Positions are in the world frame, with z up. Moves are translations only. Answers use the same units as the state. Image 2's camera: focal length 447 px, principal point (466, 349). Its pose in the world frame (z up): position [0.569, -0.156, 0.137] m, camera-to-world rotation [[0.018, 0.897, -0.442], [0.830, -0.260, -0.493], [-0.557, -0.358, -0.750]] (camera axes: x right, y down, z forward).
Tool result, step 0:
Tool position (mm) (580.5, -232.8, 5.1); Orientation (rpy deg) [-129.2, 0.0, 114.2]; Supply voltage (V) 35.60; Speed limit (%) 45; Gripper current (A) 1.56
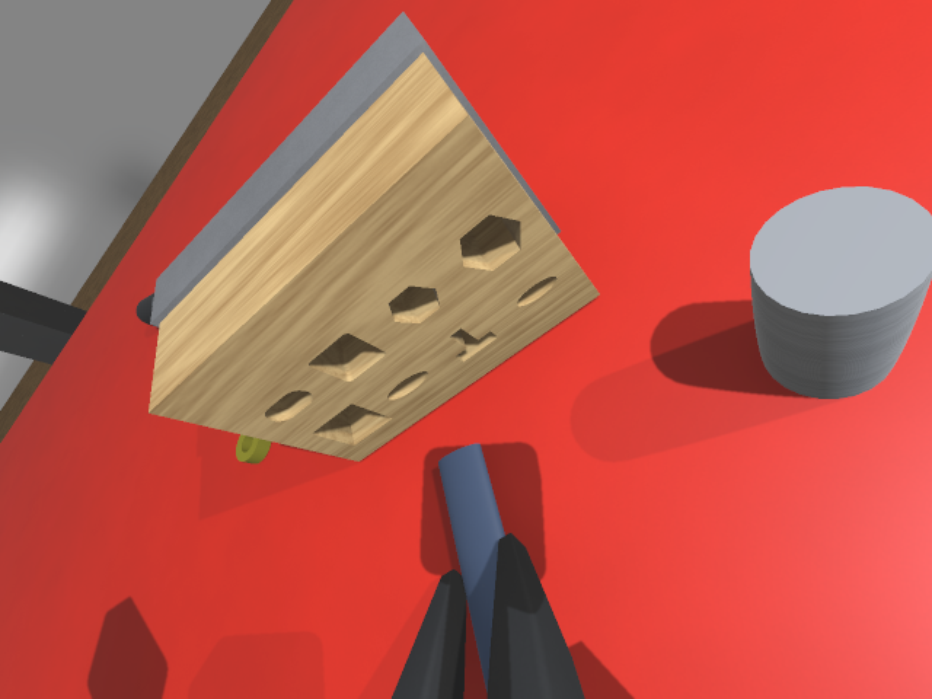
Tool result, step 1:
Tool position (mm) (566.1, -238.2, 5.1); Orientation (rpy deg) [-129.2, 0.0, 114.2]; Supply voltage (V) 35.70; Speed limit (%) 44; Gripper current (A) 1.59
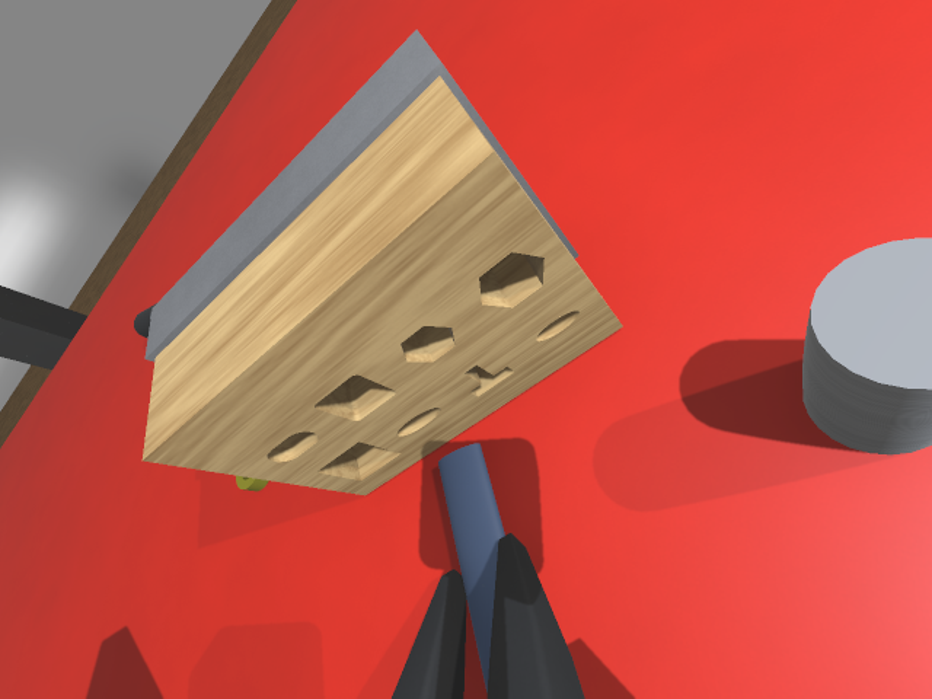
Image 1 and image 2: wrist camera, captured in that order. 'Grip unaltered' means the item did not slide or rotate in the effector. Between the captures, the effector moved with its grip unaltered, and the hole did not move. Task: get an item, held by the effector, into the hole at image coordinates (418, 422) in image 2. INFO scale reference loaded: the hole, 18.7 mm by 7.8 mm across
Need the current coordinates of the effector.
(566.1, -238.2, 5.1)
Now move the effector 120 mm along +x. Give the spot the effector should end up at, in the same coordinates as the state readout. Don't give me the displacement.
(686.1, -238.2, 5.1)
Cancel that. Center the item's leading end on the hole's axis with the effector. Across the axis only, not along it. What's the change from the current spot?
(0.1, -0.2, 19.5)
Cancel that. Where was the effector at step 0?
(580.5, -232.8, 5.1)
